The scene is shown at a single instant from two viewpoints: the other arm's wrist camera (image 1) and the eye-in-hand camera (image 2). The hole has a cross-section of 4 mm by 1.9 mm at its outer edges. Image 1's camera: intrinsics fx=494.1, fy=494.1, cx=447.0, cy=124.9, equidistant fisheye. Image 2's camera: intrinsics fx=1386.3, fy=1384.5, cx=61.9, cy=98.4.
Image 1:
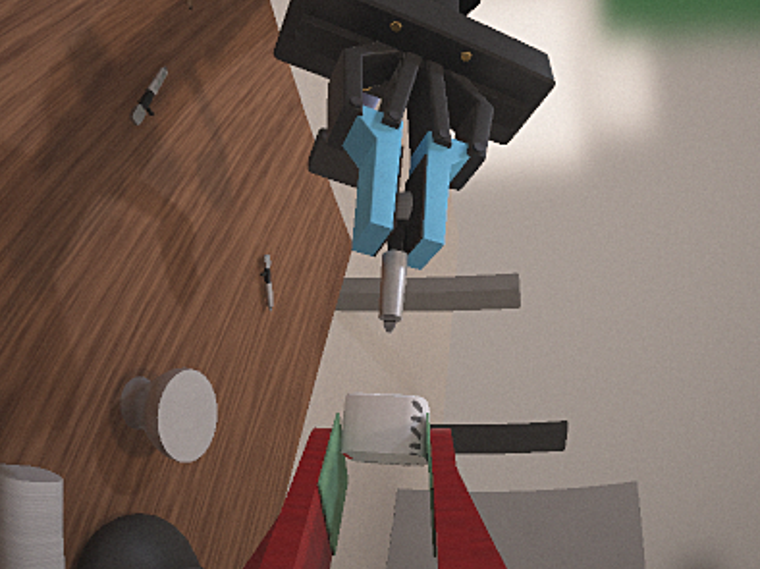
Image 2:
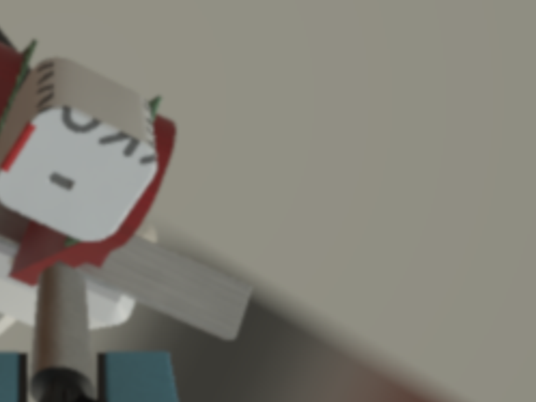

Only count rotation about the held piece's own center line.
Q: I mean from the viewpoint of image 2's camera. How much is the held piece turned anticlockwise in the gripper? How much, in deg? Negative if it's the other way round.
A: -29
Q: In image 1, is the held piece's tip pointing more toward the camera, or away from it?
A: Toward
